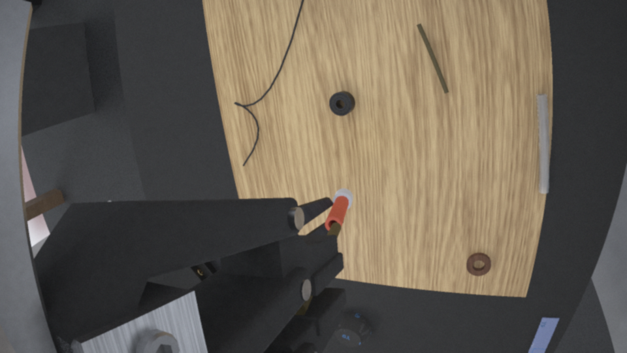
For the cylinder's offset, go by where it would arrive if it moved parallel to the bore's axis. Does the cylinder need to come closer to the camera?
No.
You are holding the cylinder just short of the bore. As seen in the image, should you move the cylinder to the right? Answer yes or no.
No
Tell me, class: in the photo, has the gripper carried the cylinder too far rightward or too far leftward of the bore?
It has carried it too far rightward.
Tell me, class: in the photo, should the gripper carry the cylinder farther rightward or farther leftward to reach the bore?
It should carry it farther leftward.
